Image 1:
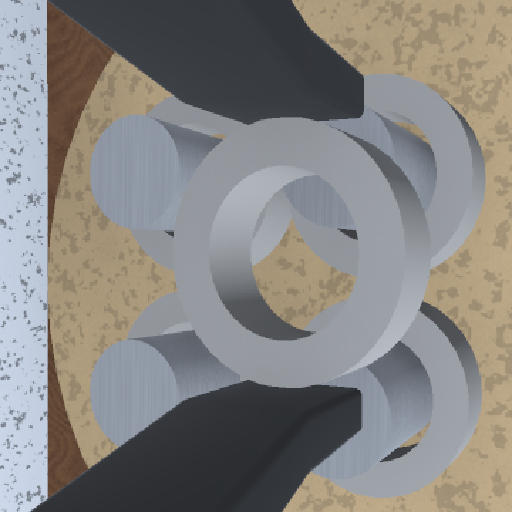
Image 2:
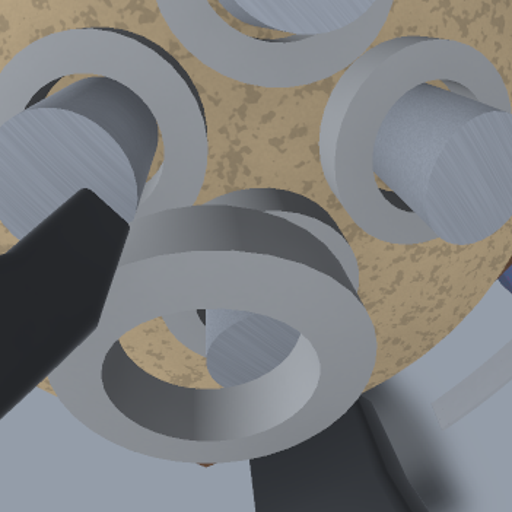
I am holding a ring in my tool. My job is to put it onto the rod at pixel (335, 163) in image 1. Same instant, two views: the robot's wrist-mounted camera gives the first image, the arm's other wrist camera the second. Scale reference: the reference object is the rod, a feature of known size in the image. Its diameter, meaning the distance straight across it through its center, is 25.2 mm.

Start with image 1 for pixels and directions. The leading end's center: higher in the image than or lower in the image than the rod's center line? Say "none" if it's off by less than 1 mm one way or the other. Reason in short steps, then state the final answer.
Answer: Leading end at (317, 254), rod at (335, 163)
Gap along the axis ≈ 5.4 mm
Pushed straight on, it lands at (331, 254)
Its miss has a component of 90.5 px down in the image
Scale that way ≈ 5.09 px/mm
Offset = 90.5 / 5.09 = 17.8 mm
Answer: lower
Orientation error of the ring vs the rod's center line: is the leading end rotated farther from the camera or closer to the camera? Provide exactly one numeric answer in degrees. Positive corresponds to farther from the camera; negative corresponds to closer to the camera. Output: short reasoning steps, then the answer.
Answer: Leading end at (317, 254)
10 mm back along its center line: (286, 253)
If it were straight, that would be at (287, 252)
The difference has a component of 0.8 px farther from the camera
At about 5.07 px/mm, that's 0.8 / 5.07 = 0.2 mm
Its rear end leans asin(0.2 / 10) = 1° that way, so its leading end points closer to the camera
Answer: -1
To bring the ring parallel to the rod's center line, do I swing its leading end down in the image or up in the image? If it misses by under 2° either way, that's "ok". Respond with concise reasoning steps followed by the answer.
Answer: Leading end at (317, 254)
10 mm back along its center line: (286, 253)
If it were straight, that would be at (287, 252)
The difference has a component of 1.0 px down in the image
At about 5.77 px/mm, that's 1.0 / 5.77 = 0.2 mm
Its rear end leans asin(0.2 / 10) = 1° that way, so its leading end points up in the image
Answer: ok
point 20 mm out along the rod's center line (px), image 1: (276, 143)
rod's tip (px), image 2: (273, 358)
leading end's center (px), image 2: (209, 332)
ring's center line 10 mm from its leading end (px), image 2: (210, 378)
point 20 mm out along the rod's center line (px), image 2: (289, 445)
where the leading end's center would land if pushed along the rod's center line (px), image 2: (208, 310)
